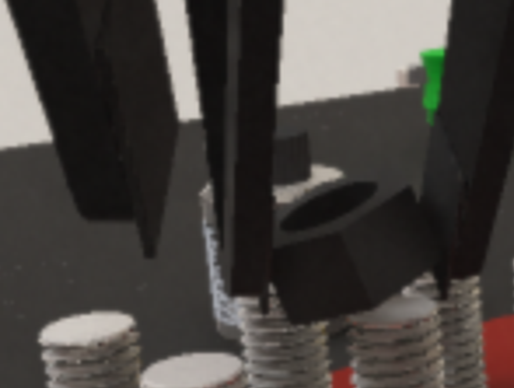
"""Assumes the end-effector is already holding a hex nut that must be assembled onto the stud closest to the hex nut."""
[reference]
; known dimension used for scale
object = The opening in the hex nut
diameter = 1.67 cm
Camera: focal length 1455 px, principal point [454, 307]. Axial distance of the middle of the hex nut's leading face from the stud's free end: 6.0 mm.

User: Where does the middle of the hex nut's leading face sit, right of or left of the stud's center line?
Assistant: left
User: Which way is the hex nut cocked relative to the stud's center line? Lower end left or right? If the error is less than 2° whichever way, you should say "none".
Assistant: right
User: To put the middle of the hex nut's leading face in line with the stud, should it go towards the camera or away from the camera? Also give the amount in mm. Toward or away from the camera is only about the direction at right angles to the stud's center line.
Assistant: away, 3.6 mm
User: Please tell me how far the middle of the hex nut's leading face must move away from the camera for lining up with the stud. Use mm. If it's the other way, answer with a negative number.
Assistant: 3.6
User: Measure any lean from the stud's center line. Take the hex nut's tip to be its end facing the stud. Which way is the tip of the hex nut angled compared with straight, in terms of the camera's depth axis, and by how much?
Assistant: Away from the camera, 5°
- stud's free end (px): [392, 307]
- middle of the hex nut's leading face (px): [362, 281]
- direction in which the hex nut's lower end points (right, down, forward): [0.37, 0.86, 0.37]
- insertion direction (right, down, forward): [0.07, 0.95, 0.29]
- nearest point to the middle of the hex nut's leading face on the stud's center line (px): [389, 272]
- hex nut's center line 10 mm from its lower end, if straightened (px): [356, 220]
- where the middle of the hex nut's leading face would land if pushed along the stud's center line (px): [365, 316]
